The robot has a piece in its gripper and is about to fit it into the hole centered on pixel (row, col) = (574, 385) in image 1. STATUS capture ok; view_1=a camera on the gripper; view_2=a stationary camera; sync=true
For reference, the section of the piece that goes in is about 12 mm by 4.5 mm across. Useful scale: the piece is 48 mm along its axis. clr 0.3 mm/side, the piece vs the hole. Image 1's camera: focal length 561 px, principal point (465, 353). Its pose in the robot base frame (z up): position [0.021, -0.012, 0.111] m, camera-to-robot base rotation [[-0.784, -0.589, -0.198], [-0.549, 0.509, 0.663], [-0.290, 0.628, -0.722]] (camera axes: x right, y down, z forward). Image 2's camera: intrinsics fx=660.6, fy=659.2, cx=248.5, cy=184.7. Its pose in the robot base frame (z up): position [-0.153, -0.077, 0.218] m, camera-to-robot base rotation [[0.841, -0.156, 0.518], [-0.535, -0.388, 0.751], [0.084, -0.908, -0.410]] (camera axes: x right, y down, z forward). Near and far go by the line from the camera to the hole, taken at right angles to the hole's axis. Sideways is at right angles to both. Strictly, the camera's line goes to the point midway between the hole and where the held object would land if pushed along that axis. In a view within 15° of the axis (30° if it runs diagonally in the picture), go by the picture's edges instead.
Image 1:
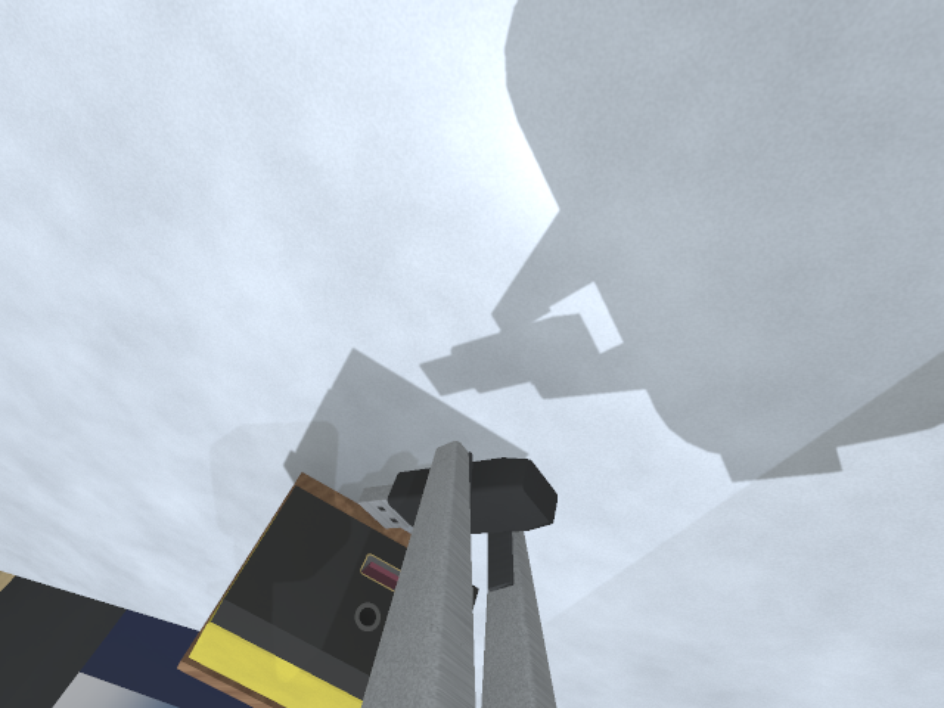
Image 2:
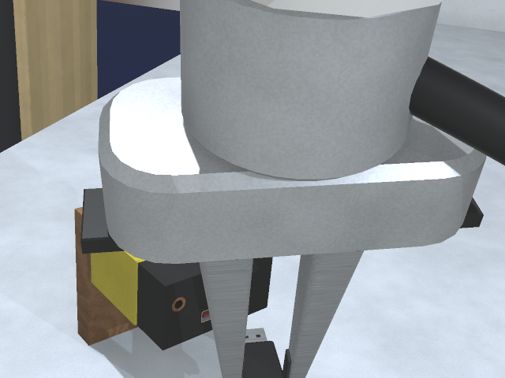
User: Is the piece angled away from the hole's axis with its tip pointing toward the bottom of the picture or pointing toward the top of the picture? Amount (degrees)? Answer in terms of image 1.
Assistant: 10° up
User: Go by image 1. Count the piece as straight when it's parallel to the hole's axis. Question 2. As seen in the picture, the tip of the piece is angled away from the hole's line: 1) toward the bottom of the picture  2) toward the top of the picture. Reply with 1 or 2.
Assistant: 2
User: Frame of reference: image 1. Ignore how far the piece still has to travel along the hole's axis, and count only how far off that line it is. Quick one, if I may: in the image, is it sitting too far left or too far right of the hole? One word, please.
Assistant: left
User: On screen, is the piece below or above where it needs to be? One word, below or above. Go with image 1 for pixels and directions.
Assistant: above
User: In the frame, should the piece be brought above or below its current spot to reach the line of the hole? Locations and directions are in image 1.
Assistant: Below
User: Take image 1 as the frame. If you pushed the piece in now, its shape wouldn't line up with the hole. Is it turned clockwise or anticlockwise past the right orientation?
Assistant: It's turned anticlockwise past it.
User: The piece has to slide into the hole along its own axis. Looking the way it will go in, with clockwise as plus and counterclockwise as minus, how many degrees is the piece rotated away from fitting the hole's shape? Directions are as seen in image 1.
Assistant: -4°
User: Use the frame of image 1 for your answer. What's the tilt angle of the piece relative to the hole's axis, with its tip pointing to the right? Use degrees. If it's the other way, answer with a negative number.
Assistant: -28
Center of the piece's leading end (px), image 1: (374, 508)
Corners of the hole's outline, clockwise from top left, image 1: (368, 554), (410, 577), (403, 595), (360, 572)
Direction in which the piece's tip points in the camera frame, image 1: [-0.81, 0.22, 0.54]
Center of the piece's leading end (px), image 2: (250, 332)
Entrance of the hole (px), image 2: (213, 312)
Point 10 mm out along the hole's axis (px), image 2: (227, 324)
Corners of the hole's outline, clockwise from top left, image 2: (202, 312), (225, 303), (224, 312), (201, 322)
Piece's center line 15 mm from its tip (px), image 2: (255, 354)
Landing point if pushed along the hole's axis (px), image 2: (233, 319)
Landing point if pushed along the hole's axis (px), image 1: (359, 525)
